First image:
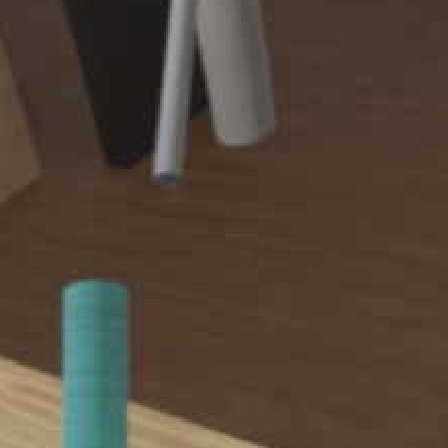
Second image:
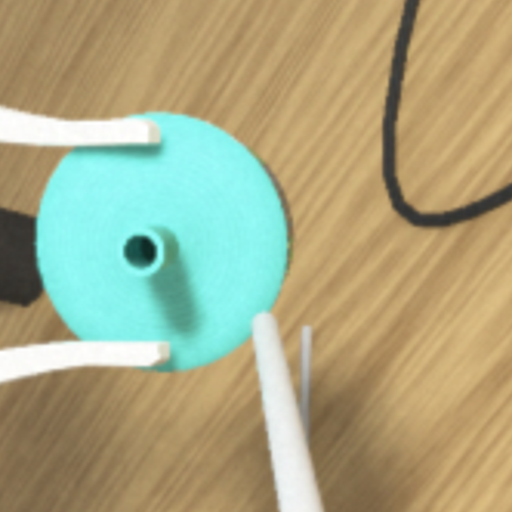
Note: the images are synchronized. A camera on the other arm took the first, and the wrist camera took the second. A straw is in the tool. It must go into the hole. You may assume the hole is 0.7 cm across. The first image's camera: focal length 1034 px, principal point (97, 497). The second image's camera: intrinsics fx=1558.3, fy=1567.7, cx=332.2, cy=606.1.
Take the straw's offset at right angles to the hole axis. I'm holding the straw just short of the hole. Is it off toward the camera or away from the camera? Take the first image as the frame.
It's off away from the camera.

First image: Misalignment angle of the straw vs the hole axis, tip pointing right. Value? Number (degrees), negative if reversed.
-5

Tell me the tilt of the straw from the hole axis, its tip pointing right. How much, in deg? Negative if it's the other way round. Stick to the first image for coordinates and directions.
-5

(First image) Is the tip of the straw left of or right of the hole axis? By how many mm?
Right, 11.6 mm

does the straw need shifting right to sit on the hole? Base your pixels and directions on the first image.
no

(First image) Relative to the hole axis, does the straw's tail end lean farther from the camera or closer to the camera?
Farther

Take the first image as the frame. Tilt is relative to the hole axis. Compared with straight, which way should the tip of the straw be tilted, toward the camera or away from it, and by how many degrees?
Away from the camera, 4°
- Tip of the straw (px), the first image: (167, 179)
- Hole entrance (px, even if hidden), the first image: (96, 292)
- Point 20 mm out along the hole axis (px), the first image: (97, 167)
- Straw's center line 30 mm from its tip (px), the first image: (182, 33)
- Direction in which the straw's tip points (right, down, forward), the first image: [-0.10, 0.97, -0.21]
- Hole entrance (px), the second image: (140, 251)
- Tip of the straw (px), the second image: (264, 325)
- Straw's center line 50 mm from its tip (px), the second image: (276, 383)
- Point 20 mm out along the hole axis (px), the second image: (128, 255)
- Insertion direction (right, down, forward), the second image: [0.00, -0.25, 0.97]
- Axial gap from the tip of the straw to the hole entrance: 30.2 mm
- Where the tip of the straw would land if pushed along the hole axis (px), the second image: (270, 313)
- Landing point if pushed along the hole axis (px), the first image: (168, 341)

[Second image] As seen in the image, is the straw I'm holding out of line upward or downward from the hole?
downward
